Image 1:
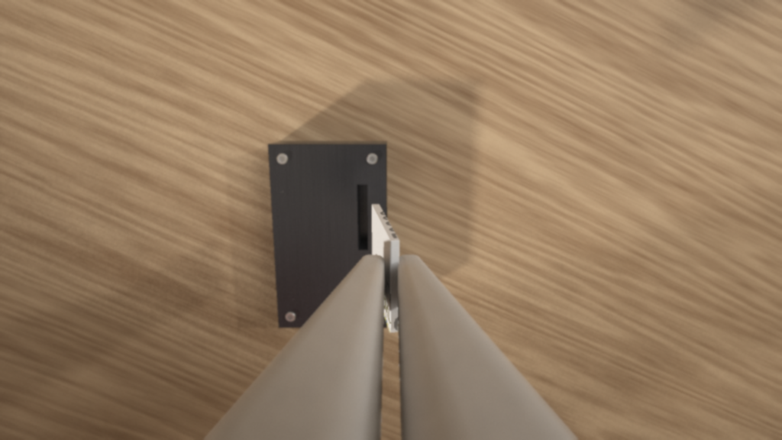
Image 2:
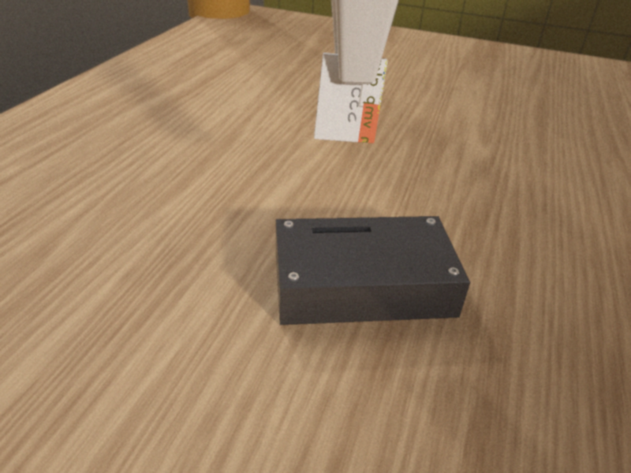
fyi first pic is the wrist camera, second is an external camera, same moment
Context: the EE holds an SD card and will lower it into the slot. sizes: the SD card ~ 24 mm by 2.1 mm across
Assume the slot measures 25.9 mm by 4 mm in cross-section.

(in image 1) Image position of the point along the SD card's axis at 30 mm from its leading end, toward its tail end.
(393,284)

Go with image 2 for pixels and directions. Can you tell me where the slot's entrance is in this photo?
(341,229)

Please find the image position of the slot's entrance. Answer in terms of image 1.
(362,217)

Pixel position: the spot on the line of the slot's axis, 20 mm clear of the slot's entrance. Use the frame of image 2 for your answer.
(345,191)

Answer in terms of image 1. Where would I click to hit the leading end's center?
(375,242)

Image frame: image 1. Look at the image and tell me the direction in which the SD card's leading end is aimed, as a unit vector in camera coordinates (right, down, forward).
[-0.17, -0.29, 0.94]

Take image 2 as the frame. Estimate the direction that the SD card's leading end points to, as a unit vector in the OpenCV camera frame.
[-0.11, 0.88, 0.47]

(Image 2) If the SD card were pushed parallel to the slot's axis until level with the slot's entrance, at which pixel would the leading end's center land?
(336,221)

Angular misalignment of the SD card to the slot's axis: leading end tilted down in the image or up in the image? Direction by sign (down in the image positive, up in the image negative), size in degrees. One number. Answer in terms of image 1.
-5

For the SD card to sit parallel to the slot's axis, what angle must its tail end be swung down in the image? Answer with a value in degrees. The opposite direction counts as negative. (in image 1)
-5

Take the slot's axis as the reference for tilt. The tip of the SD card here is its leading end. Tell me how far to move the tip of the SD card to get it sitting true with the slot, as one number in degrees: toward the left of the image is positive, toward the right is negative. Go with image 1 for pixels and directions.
-10°

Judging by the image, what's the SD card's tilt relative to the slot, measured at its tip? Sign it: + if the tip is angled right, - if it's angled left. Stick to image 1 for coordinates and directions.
-10°

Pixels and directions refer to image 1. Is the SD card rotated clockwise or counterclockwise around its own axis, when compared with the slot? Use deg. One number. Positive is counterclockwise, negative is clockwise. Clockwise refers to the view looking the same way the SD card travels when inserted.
0

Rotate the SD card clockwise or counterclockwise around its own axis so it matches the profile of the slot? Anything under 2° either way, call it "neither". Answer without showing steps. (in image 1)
neither

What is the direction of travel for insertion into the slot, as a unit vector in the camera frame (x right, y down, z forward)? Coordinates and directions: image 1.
[0.00, -0.22, 0.97]

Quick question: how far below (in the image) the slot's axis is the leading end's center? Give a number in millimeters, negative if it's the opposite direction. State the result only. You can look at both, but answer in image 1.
-1

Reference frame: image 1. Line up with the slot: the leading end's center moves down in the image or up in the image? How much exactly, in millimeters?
down, 1 mm

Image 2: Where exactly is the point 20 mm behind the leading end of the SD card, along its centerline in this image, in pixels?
(351,89)

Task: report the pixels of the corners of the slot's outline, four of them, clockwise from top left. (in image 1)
(356,184), (367,184), (368,249), (358,249)

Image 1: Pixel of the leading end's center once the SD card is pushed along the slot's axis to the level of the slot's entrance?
(378,214)

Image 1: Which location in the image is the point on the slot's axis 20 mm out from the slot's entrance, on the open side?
(359,230)

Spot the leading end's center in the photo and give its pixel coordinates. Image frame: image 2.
(344,140)
